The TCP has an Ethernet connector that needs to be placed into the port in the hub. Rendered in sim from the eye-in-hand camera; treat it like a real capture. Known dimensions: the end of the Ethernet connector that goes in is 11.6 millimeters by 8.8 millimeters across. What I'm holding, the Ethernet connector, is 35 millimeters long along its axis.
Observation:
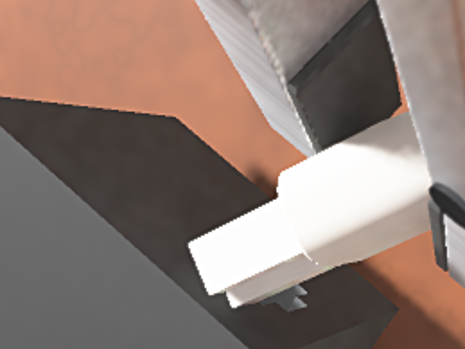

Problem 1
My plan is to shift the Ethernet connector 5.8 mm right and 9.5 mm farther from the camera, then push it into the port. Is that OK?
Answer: No. Tilt the Ethernet connector's rear end 27° left and 12° farther from the camera, pivoting on its leading end. Then make that move, and slide it straight in.

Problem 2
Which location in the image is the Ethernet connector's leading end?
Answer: (226, 265)

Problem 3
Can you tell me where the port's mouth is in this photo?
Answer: (268, 283)

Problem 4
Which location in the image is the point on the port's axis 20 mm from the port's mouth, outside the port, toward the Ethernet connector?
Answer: (340, 167)

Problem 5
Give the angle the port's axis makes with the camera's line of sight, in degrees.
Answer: 65°

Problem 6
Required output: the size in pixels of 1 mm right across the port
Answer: 7.3

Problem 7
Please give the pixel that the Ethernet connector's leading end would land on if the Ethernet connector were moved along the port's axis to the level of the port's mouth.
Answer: (213, 287)
